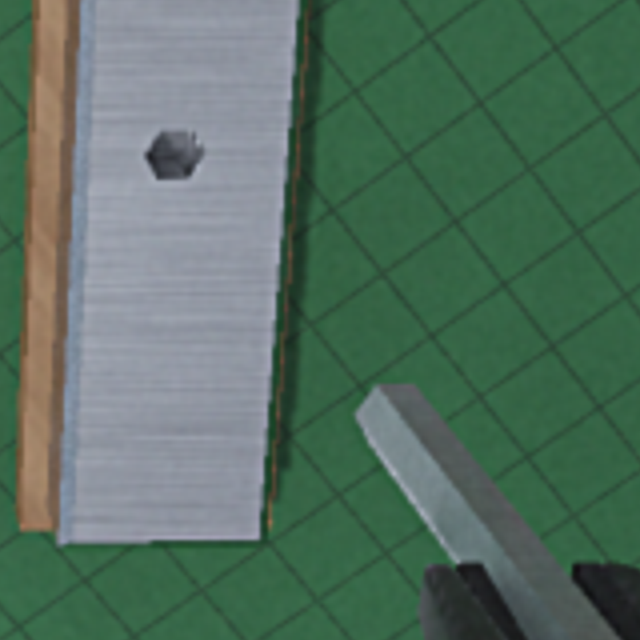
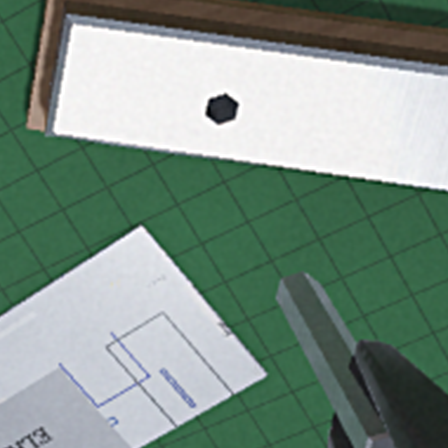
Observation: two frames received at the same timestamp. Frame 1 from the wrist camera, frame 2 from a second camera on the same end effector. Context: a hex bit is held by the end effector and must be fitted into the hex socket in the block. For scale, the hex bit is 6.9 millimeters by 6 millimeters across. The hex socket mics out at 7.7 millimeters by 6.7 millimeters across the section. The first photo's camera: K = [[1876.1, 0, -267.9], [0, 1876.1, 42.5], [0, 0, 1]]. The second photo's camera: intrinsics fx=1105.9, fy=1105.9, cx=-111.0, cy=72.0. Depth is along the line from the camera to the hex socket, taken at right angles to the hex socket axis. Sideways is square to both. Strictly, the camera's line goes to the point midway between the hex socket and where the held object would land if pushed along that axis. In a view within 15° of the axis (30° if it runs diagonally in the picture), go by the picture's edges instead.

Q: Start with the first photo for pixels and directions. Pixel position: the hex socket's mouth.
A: (175, 155)
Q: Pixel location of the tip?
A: (390, 411)
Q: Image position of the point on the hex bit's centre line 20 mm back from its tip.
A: (483, 534)
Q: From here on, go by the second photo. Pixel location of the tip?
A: (297, 289)
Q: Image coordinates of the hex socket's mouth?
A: (222, 109)
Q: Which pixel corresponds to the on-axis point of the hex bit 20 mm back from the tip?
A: (338, 363)
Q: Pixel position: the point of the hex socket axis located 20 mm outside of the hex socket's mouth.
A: (238, 147)
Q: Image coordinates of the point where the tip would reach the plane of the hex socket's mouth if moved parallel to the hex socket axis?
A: (216, 99)
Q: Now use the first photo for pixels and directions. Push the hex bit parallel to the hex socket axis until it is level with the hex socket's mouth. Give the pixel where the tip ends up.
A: (192, 143)
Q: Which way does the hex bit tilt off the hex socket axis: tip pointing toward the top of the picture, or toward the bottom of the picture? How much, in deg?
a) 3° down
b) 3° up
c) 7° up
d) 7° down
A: b
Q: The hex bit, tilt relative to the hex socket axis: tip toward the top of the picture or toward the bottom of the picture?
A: up
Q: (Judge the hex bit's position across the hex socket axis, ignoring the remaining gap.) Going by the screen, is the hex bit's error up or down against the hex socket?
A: The error is up on the screen.
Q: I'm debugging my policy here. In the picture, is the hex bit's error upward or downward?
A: Upward
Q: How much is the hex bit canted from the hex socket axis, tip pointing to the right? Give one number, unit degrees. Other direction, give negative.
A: -3
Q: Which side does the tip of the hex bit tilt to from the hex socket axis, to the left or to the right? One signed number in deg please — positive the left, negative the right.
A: 3
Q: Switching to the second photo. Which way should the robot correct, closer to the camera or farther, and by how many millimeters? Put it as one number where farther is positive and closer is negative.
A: +2.7 mm
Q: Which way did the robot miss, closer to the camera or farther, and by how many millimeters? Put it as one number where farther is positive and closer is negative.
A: -2.7 mm
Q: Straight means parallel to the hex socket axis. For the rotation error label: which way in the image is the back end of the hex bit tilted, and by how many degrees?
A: Right, 4°
